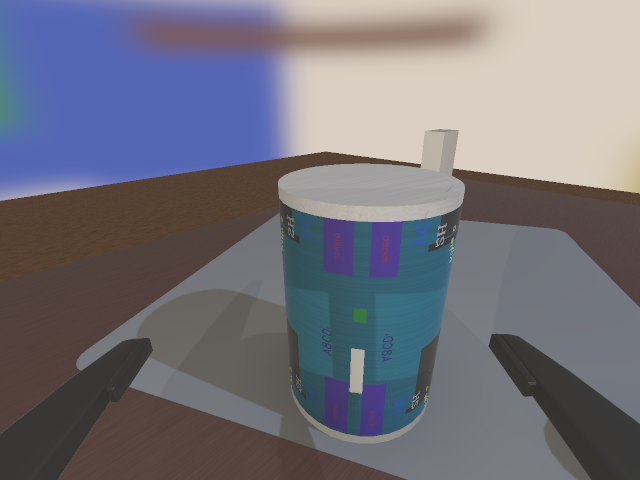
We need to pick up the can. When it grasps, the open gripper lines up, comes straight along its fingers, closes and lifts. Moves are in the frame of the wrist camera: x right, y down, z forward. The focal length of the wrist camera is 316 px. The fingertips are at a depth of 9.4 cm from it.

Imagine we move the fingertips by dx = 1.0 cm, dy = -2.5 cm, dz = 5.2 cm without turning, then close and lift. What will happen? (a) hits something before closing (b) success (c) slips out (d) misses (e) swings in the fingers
b

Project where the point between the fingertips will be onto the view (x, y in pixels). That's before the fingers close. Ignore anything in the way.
(342, 250)

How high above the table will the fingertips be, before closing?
7.7 cm

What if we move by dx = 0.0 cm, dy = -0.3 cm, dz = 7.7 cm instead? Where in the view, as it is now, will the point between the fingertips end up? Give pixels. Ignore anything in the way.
(320, 291)

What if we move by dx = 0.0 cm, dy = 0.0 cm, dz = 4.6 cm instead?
(320, 308)

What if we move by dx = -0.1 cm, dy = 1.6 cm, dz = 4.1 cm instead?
(319, 349)

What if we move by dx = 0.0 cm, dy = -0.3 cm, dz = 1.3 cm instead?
(320, 320)

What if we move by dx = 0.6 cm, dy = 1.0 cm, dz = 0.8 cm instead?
(338, 365)

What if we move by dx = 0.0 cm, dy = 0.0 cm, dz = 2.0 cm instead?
(320, 324)

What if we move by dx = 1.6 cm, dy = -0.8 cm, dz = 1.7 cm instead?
(366, 303)

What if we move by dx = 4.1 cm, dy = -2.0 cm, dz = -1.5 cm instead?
(484, 281)
